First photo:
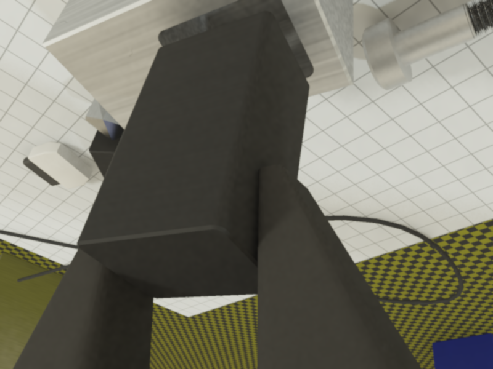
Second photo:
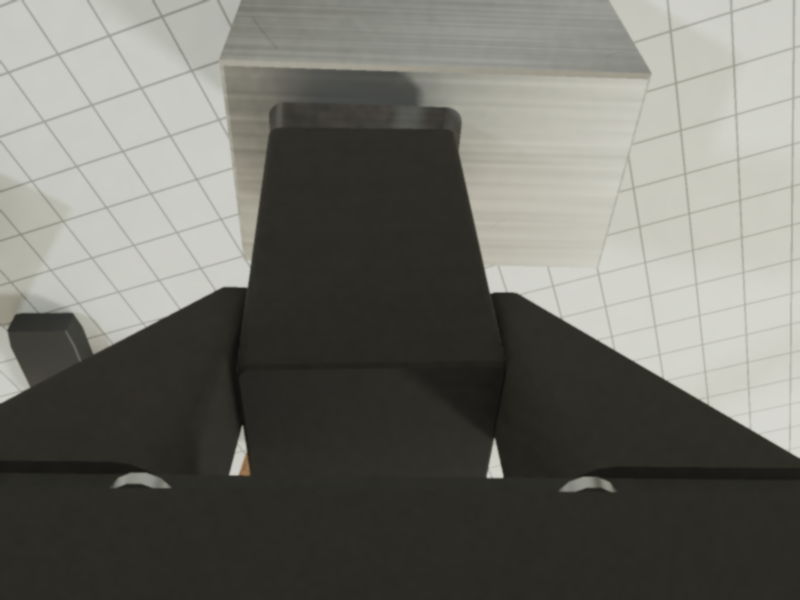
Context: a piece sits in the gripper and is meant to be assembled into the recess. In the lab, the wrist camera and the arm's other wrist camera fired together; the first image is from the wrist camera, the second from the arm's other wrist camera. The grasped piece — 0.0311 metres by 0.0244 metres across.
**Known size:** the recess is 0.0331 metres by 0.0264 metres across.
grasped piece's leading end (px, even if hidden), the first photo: (234, 68)
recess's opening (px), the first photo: (236, 54)
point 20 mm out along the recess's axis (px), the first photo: (224, 111)
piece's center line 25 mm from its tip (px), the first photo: (213, 146)
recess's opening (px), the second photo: (365, 171)
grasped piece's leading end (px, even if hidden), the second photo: (362, 189)
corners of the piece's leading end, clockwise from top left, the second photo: (270, 128), (453, 130), (442, 242), (279, 242)
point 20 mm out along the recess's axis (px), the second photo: (363, 238)
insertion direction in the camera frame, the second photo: [-0.02, -0.67, 0.74]
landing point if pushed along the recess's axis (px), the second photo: (362, 172)
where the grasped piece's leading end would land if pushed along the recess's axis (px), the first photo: (237, 54)
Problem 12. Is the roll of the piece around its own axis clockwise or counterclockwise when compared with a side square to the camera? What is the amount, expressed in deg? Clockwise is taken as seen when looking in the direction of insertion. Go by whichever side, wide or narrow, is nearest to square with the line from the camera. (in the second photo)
clockwise, 2°
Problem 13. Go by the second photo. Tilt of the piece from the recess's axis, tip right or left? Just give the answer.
left
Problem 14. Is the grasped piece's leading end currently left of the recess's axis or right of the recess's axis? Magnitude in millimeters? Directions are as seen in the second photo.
left, 0.4 mm
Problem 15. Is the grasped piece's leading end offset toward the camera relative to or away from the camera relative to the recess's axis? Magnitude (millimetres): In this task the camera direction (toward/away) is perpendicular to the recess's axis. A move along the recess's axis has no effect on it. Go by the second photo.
away, 0.1 mm
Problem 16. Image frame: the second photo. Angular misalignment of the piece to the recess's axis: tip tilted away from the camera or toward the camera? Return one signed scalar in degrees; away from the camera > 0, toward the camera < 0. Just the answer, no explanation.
0
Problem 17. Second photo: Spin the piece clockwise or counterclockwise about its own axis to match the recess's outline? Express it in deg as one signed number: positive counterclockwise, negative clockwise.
0
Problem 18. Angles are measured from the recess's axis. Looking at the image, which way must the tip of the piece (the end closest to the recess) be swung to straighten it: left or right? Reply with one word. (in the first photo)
left
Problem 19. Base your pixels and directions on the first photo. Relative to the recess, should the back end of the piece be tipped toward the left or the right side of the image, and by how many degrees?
Toward the right side, 2 degrees
